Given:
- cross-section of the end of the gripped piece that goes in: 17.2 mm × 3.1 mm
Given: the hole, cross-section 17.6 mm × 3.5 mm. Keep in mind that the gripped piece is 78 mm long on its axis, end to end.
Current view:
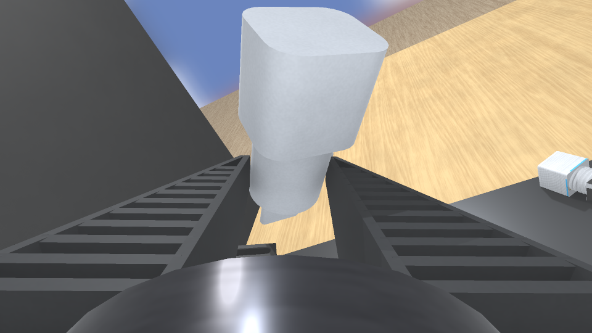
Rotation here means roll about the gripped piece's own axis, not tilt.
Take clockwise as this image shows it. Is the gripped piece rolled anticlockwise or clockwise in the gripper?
Anticlockwise
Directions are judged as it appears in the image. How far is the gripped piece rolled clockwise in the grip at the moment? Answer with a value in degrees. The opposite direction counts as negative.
-25
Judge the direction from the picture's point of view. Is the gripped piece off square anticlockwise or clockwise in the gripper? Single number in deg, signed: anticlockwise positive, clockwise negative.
25
